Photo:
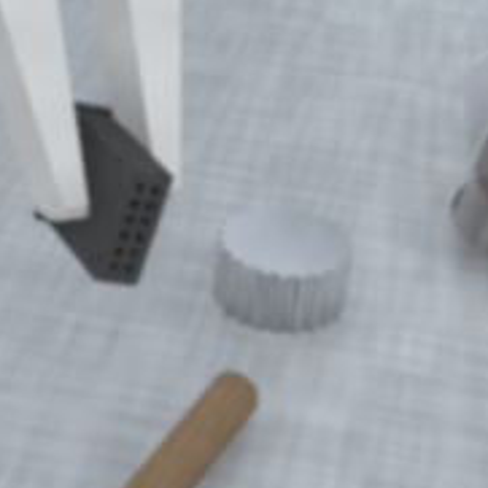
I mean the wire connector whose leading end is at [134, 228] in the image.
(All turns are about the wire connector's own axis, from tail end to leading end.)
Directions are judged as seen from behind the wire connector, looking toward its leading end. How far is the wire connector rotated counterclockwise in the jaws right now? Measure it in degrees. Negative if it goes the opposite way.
17
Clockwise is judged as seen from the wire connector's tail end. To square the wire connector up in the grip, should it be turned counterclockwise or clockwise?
Clockwise
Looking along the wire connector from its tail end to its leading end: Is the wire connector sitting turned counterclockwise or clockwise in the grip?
Counterclockwise
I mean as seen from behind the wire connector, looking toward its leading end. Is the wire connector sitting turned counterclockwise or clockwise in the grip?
Counterclockwise
